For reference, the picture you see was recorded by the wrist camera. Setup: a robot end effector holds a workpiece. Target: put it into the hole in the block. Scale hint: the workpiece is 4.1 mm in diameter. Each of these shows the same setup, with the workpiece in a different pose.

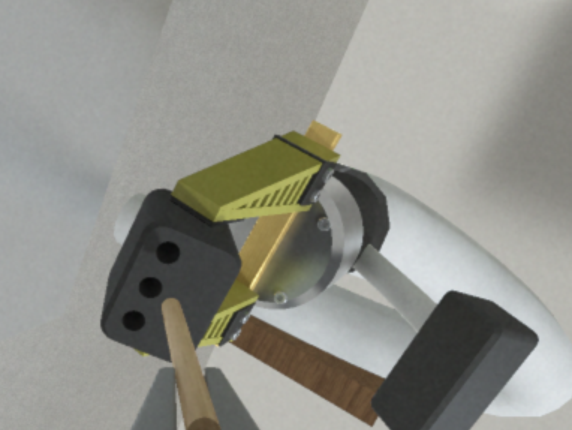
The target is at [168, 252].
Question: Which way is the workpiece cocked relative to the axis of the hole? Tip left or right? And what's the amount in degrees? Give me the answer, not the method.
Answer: Left, 3°

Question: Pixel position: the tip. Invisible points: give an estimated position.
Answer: [171, 307]

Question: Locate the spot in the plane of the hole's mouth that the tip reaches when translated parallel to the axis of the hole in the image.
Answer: [169, 277]

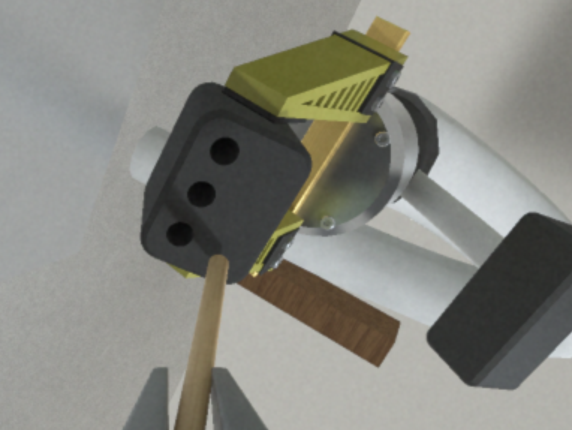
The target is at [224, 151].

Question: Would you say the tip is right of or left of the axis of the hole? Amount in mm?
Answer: Left, 6 mm

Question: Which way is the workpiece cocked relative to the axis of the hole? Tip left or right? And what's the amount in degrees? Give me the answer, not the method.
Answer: Right, 9°

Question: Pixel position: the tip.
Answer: [218, 263]

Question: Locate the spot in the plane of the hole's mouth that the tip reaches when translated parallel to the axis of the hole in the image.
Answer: [217, 255]

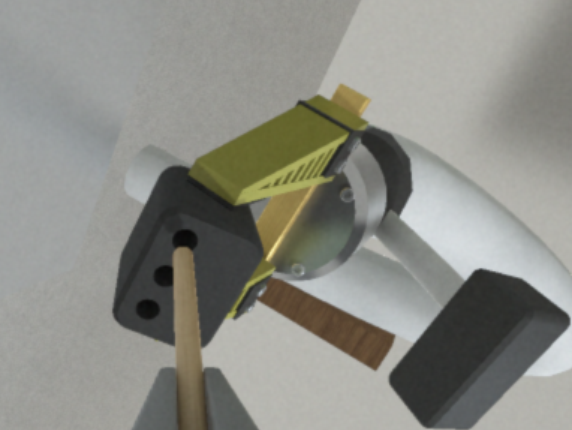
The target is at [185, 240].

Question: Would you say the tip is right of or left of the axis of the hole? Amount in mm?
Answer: Left, 1 mm

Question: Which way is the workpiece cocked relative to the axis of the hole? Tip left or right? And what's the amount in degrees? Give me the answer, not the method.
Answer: 0°

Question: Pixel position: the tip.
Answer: [182, 255]

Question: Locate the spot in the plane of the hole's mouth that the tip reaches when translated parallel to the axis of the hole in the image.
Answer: [182, 239]

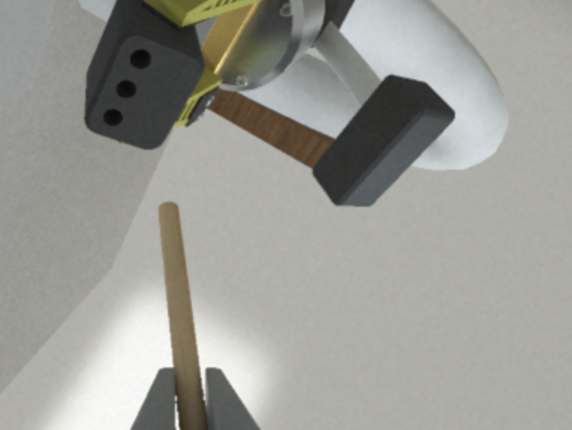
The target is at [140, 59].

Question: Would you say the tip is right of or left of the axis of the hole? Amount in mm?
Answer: Right, 3 mm

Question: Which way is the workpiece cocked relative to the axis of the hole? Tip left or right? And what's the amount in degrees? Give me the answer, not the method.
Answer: 0°

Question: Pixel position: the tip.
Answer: [168, 209]

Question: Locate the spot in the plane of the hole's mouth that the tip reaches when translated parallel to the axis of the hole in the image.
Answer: [151, 61]

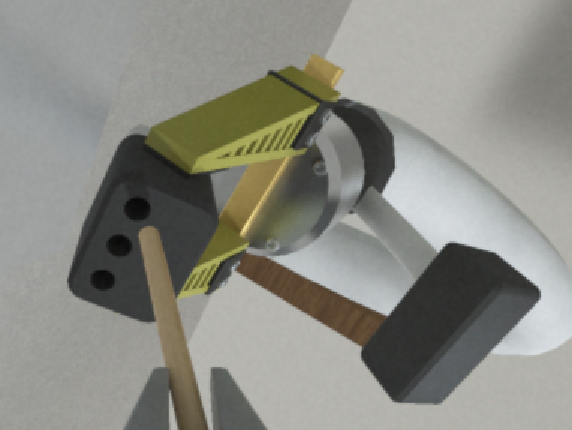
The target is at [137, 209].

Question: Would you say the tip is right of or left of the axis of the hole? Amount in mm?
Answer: Right, 3 mm

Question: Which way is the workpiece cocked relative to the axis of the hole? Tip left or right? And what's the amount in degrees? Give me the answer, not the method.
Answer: Left, 10°

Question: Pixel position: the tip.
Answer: [148, 234]

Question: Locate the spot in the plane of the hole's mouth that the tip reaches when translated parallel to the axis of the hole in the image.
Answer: [149, 215]

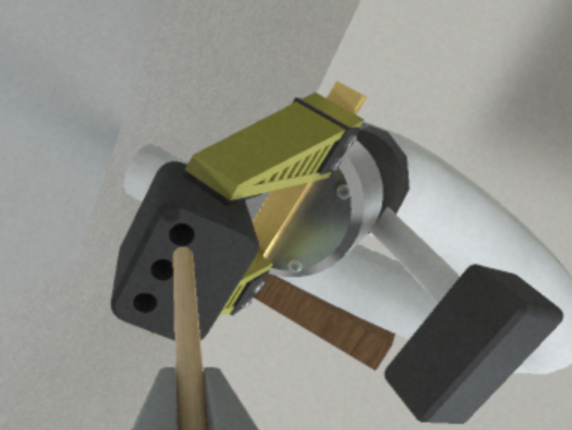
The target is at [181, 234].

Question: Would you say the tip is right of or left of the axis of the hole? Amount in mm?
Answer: 0 mm

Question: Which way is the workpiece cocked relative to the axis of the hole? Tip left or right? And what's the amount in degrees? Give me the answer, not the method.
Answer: 0°

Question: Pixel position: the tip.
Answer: [182, 255]

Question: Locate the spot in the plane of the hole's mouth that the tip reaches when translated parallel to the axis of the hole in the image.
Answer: [181, 234]

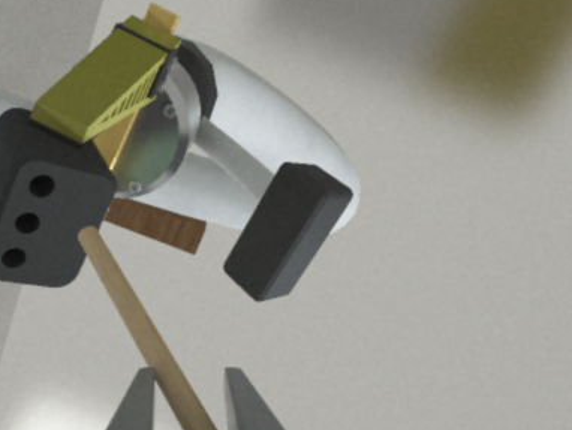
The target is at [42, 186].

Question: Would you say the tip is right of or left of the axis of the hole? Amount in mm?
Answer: Right, 5 mm

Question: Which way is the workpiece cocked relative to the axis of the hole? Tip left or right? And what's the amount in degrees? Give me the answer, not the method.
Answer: Left, 4°

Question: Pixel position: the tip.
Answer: [88, 235]

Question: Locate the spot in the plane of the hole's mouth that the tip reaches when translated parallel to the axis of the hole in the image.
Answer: [64, 182]

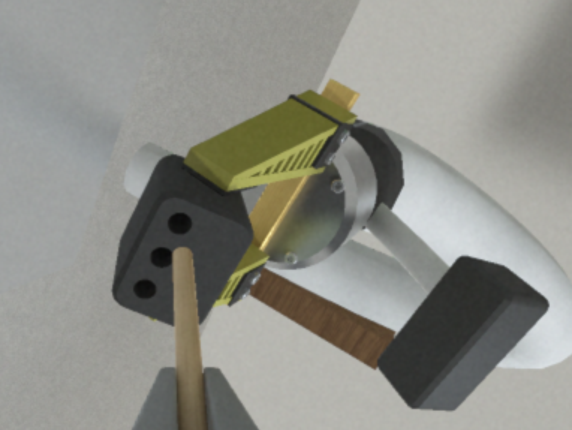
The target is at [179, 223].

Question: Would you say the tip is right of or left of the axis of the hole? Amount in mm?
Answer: 0 mm

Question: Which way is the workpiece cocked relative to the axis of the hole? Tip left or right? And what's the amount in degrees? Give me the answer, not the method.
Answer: 0°

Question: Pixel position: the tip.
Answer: [182, 255]

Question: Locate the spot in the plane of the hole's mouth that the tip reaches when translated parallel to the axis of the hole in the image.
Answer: [180, 222]
